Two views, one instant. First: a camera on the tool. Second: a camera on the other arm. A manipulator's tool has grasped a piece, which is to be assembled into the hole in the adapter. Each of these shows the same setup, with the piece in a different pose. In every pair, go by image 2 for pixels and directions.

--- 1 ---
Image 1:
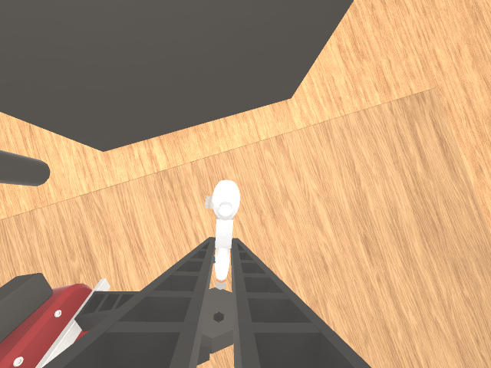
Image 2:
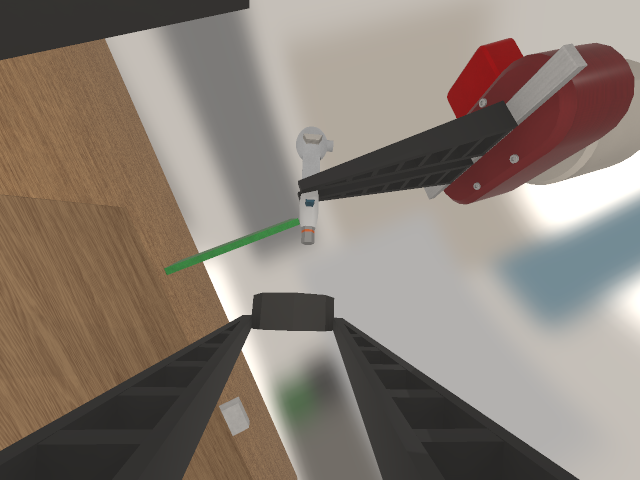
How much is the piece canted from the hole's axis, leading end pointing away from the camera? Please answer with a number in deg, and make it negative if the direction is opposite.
0

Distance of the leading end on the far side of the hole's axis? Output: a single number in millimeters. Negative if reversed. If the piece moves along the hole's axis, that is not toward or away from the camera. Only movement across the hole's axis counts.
0.0
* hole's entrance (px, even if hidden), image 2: (305, 297)

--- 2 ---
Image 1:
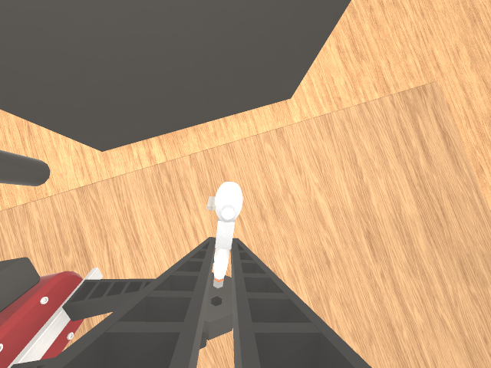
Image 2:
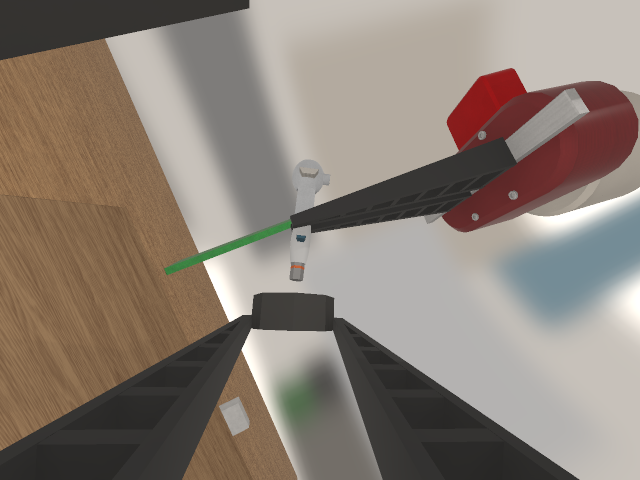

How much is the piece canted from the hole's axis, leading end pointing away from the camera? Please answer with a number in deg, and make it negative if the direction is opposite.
-3
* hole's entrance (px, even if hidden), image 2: (305, 297)

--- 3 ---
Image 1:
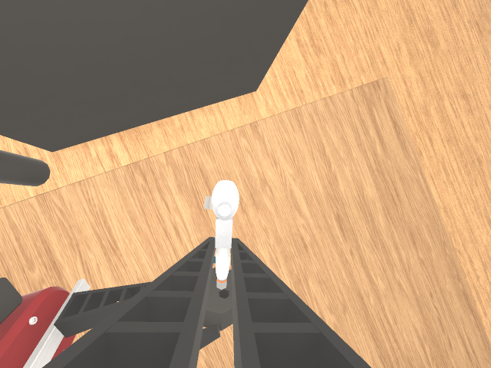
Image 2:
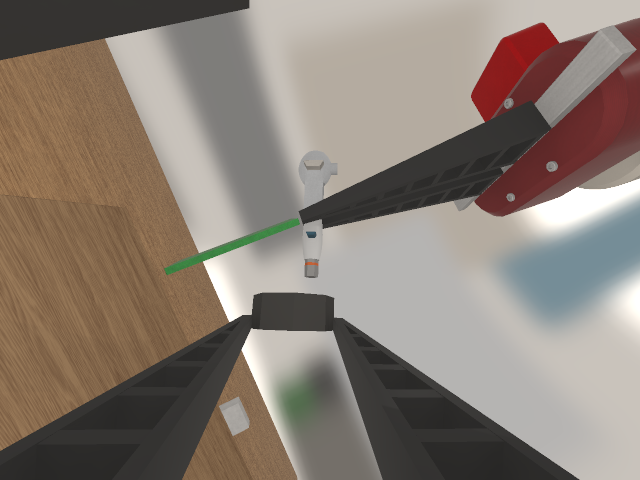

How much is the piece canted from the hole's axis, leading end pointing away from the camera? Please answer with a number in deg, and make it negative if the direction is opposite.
0

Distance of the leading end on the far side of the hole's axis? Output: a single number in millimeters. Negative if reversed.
-2.5
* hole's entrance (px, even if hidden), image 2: (305, 297)
